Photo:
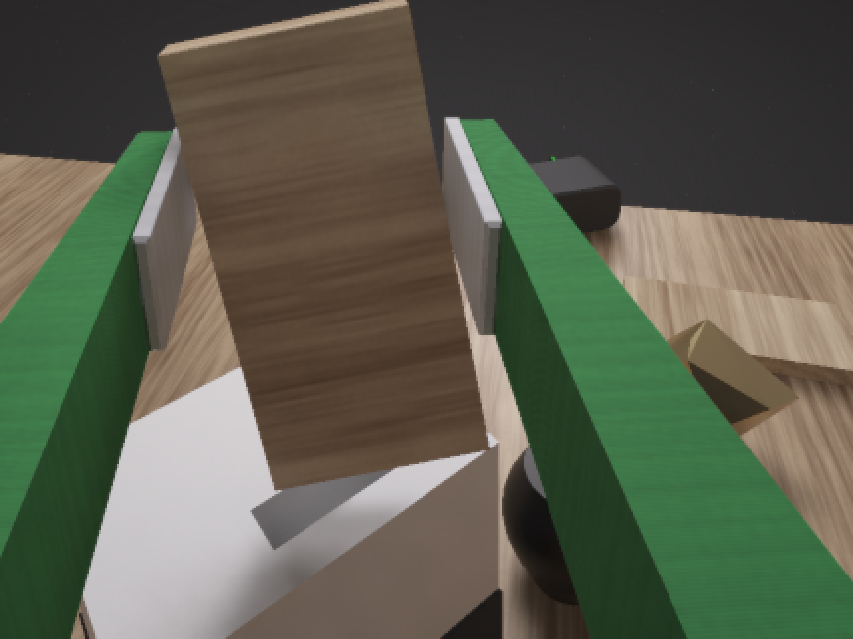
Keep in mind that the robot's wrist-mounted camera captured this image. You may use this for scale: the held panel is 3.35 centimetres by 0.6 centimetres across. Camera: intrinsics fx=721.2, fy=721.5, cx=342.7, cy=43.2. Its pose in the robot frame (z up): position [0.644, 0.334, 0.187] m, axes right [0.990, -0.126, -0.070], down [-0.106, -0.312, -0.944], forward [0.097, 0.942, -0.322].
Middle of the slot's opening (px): (355, 468)
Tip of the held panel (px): (380, 456)
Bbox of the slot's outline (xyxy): [249, 402, 450, 550]
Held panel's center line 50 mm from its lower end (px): (314, 163)
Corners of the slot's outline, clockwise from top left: (249, 510), (421, 402), (450, 430), (273, 550)
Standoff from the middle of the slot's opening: 9.0 mm
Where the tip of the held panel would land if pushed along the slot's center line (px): (383, 499)
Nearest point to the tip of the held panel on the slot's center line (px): (351, 427)

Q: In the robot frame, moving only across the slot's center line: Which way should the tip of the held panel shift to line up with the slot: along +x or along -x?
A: -x

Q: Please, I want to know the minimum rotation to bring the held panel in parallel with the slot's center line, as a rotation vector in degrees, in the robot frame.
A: [6, 7, 0]

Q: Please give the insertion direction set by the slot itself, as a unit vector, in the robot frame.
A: [0.00, 0.00, -1.00]

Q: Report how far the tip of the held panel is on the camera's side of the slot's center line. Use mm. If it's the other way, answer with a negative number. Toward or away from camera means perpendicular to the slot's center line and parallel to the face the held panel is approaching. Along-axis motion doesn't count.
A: 5.9

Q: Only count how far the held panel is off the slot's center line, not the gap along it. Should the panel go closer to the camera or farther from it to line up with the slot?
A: Farther

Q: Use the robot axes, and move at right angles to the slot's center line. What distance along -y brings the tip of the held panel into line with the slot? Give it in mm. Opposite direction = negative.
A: -6.3

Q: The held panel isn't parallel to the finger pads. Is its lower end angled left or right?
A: Right

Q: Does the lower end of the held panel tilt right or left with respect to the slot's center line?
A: Right

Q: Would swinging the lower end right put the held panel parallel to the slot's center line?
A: No

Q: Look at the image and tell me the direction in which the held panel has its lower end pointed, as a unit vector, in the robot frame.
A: [0.12, -0.11, -0.99]

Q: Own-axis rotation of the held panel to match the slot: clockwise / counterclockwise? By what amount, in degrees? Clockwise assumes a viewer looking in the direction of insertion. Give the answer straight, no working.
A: Counterclockwise, 32°

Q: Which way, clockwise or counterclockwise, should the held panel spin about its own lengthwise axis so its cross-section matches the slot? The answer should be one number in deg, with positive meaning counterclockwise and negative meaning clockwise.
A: 32

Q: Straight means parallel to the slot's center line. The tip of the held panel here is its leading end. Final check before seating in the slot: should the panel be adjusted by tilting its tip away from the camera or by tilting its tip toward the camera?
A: It should be adjusted by tilting its tip 6° away from the camera.

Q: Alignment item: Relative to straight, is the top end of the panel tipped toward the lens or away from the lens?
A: The top end is tipped 6° away from the lens.
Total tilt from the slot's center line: 9°
